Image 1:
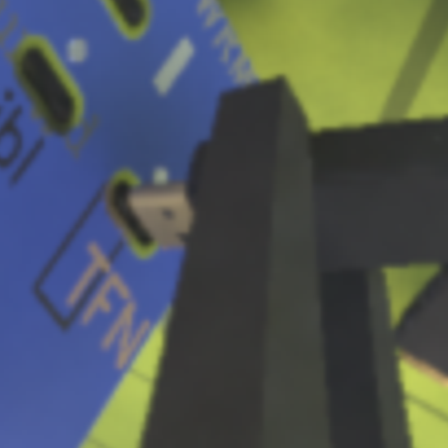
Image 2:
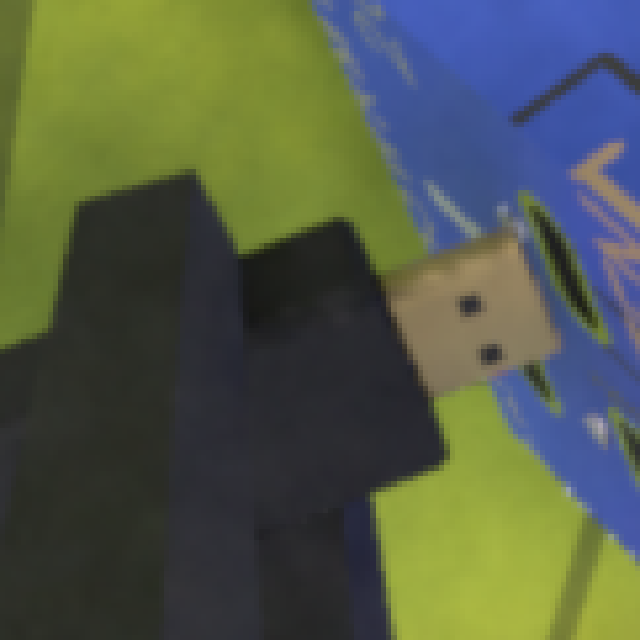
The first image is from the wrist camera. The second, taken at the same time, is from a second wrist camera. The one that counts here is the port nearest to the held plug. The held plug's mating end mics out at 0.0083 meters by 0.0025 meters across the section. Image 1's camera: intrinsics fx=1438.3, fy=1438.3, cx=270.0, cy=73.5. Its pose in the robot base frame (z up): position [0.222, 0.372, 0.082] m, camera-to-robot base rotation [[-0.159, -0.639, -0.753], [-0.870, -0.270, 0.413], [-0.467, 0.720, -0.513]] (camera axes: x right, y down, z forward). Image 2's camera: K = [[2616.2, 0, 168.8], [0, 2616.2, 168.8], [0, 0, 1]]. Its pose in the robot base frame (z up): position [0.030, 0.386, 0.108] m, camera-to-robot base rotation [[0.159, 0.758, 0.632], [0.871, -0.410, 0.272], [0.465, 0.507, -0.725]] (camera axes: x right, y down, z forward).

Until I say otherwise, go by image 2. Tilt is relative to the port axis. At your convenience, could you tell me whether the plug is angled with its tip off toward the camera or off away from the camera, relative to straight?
Toward

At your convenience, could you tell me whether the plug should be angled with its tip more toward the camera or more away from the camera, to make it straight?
Away

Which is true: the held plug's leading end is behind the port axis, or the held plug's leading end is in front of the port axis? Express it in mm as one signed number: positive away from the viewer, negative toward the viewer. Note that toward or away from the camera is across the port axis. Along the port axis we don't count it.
0.0

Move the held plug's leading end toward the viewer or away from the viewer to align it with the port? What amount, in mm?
0.0 mm
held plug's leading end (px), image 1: (146, 217)
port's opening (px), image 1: (134, 214)
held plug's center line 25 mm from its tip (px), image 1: (408, 194)
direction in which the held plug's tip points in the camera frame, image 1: [-0.92, 0.11, 0.37]
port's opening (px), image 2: (565, 267)
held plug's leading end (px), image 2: (539, 286)
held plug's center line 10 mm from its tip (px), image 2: (343, 362)
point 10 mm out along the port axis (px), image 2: (397, 390)
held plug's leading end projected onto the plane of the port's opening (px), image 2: (565, 268)
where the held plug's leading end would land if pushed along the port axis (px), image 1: (134, 214)
